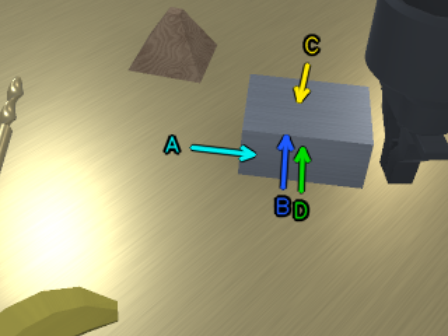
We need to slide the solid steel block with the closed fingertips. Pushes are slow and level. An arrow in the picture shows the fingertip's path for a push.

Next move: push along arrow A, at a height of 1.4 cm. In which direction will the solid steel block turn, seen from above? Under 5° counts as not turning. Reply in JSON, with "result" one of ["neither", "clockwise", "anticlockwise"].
{"result": "anticlockwise"}
